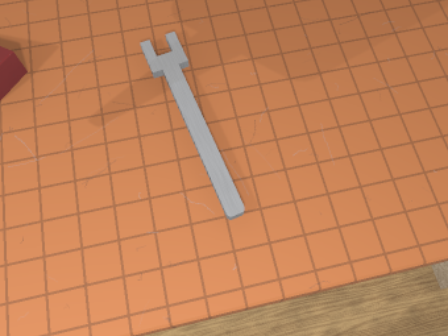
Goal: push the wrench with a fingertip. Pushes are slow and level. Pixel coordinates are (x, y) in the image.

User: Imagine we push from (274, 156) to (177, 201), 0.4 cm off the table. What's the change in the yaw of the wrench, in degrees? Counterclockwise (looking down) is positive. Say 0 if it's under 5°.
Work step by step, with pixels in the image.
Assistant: In the image, it goes mostly left.
The center of mass is at (190, 112).
The push's line passes below the center of mass.
Pushing left, below the center of mass, turns it clockwise.
Answer: -25
